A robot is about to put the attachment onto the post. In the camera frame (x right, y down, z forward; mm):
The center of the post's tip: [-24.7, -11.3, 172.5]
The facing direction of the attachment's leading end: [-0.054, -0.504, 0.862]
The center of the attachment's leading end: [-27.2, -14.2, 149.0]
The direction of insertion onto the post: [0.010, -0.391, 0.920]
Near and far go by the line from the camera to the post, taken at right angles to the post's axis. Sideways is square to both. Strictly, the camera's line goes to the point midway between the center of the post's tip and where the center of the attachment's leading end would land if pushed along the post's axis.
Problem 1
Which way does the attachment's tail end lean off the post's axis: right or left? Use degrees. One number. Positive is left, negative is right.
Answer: -7
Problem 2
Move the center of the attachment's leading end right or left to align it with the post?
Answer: Right
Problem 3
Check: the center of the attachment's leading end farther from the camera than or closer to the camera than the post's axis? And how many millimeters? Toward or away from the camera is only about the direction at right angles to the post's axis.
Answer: 9 mm closer
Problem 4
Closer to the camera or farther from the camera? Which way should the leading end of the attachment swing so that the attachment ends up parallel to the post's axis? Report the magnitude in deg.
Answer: 5° farther
